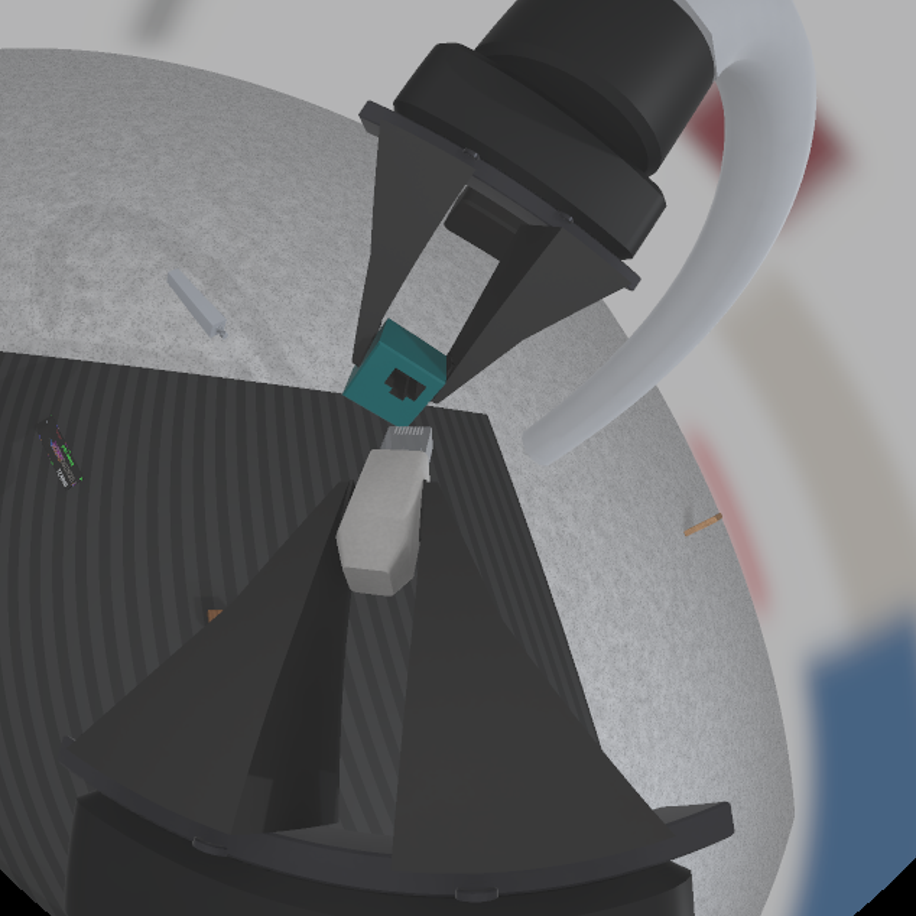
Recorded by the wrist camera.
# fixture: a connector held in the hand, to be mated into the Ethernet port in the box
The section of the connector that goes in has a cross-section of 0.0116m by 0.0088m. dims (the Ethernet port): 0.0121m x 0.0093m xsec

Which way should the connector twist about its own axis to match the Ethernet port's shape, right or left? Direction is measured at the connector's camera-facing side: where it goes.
right

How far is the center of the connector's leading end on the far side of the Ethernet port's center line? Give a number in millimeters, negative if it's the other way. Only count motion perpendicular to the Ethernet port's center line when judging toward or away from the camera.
0.6

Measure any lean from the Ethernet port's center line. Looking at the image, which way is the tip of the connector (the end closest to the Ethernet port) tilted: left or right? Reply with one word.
right

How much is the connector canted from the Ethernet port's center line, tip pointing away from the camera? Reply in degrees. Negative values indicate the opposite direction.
3

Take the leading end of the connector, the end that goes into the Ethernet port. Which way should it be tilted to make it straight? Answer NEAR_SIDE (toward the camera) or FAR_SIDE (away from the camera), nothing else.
NEAR_SIDE

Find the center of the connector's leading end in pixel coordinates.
(411, 436)

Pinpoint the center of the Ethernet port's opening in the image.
(405, 384)

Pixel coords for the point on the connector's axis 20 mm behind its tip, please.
(396, 484)

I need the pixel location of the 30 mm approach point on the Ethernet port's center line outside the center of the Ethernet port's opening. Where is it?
(394, 445)

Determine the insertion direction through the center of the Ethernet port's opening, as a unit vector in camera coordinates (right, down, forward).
[0.00, -0.61, 0.79]

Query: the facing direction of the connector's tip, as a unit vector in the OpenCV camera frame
[0.09, -0.54, 0.84]

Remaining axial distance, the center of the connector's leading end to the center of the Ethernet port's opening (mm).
24.6 mm

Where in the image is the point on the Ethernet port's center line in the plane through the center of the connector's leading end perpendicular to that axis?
(396, 432)

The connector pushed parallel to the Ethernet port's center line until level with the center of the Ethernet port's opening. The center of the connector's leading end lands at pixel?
(417, 388)

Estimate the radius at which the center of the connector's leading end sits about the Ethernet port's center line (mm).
4.2
